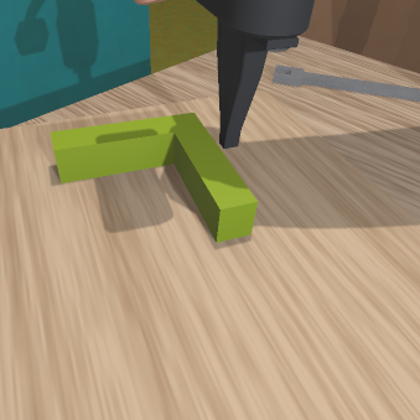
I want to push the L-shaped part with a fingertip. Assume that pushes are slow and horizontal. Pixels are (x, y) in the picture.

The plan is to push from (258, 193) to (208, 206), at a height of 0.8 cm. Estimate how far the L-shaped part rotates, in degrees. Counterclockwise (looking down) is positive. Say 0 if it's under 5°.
-17
